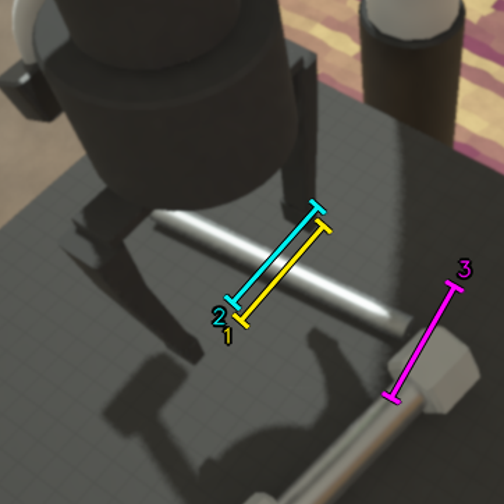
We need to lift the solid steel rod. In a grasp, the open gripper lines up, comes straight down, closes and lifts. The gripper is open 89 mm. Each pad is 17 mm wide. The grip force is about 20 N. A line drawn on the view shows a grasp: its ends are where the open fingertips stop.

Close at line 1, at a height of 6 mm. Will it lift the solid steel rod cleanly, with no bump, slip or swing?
Yes
